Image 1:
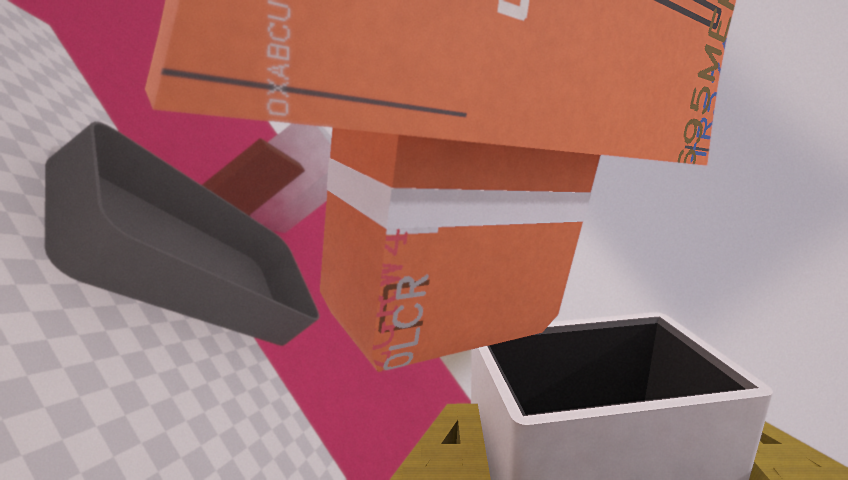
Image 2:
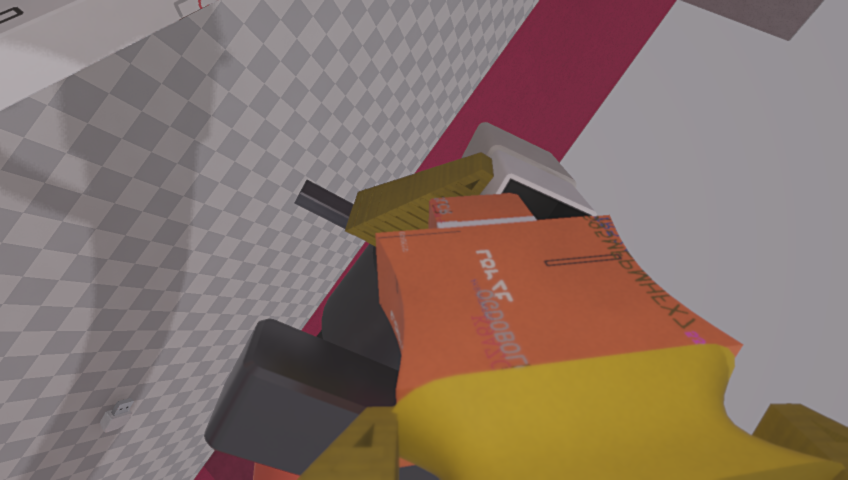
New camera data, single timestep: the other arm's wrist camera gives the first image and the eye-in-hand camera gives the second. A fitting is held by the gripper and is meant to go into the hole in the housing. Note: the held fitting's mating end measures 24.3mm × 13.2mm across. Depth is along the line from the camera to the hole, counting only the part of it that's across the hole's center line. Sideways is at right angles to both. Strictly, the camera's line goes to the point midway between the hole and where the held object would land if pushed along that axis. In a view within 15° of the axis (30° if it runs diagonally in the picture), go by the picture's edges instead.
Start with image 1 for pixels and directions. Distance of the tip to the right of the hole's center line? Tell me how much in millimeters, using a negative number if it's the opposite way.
-19.9

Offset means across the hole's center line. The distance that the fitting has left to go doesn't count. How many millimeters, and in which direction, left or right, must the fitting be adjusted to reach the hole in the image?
19.9 mm, right

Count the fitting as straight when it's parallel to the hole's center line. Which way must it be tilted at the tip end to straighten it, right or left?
right

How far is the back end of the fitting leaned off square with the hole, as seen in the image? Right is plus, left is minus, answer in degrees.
9°

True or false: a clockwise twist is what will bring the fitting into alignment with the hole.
True

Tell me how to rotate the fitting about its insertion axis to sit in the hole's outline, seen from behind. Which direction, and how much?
Clockwise, 25 degrees

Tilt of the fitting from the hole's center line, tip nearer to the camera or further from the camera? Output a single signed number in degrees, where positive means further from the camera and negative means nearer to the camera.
-3

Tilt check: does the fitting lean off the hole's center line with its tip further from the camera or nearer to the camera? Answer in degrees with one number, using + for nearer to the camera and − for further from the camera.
3

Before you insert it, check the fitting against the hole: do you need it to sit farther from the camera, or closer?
Farther

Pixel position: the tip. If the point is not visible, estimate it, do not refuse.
[439, 322]

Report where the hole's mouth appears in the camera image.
[603, 357]

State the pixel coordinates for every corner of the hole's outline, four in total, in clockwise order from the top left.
[486, 335], [658, 318], [748, 384], [526, 411]

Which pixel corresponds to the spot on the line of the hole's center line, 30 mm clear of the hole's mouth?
[631, 127]

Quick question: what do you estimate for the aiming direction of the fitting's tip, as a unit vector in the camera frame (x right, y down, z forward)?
[-0.14, 0.94, 0.30]

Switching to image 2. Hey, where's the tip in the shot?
[469, 214]

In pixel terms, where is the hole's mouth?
[536, 221]

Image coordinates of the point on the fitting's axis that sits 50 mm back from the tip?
[538, 351]

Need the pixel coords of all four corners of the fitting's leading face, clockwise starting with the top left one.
[432, 198], [509, 193], [504, 229], [431, 235]

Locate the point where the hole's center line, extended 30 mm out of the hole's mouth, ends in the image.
[566, 276]

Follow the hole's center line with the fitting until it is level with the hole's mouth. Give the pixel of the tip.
[466, 201]

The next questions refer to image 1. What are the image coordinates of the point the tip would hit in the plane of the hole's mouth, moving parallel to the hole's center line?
[440, 388]
